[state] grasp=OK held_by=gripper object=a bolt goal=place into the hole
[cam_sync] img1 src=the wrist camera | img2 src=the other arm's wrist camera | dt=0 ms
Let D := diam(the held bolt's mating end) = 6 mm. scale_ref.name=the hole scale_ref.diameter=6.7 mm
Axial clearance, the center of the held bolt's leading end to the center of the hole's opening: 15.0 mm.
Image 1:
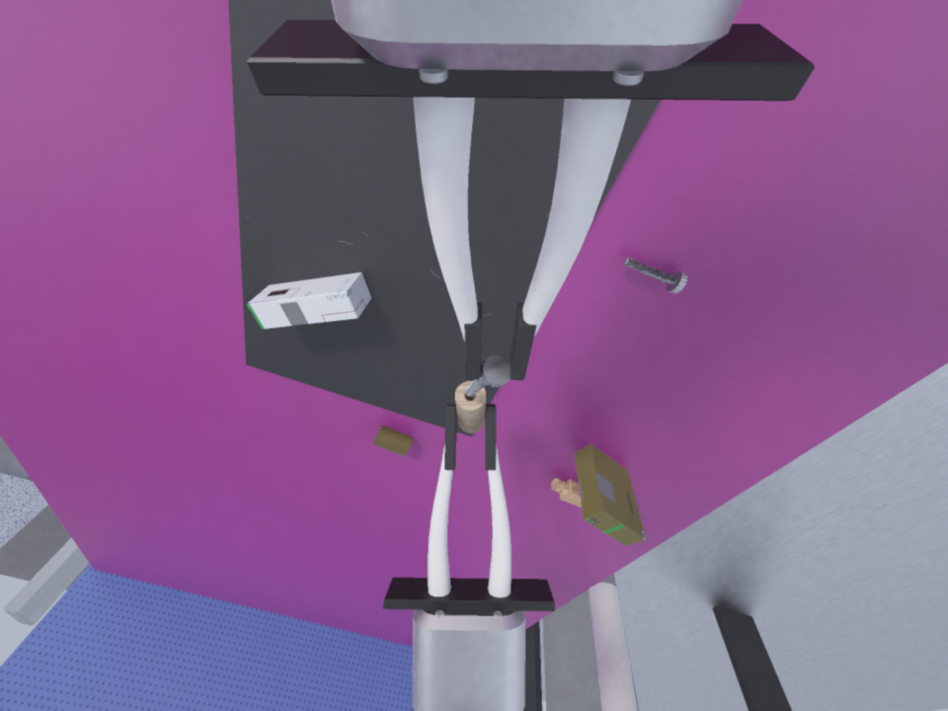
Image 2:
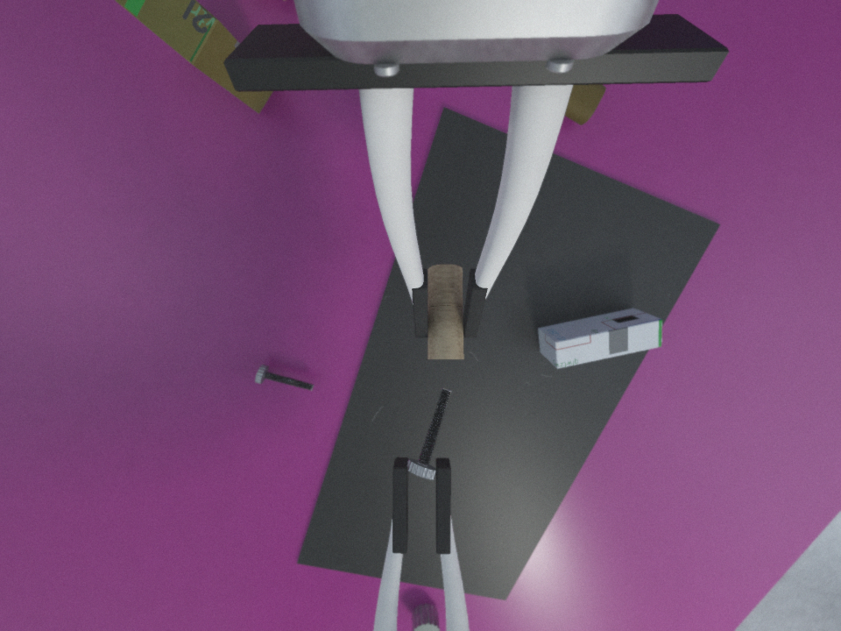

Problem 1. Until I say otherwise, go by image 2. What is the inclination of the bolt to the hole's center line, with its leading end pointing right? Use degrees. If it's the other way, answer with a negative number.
18

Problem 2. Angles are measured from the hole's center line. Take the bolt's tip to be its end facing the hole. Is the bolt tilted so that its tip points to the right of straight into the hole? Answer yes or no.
yes

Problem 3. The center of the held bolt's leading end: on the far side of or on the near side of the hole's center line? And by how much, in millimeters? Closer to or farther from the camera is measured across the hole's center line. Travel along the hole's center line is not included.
Near side, 3.5 mm

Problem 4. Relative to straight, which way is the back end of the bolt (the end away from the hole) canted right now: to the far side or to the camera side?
Camera side

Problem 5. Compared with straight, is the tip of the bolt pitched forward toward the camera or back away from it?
The tip is pitched back away from the camera.
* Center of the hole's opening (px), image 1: [470, 395]
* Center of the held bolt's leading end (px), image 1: [469, 391]
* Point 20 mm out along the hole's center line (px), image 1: [470, 381]
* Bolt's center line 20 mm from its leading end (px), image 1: [482, 381]
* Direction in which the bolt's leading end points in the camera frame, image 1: [-0.32, 0.32, 0.89]
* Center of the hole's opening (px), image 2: [445, 359]
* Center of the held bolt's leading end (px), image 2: [446, 389]
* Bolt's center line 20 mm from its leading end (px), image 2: [434, 429]
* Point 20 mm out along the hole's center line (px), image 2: [446, 398]
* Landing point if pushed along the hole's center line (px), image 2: [446, 359]
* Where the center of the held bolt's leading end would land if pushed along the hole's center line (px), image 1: [470, 400]

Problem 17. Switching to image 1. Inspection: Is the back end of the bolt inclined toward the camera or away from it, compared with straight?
The back end is inclined 8° toward the camera.

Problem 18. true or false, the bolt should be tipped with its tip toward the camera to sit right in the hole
true

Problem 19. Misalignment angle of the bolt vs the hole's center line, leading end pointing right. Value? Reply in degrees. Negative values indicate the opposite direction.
-18

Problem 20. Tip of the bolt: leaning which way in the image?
Left
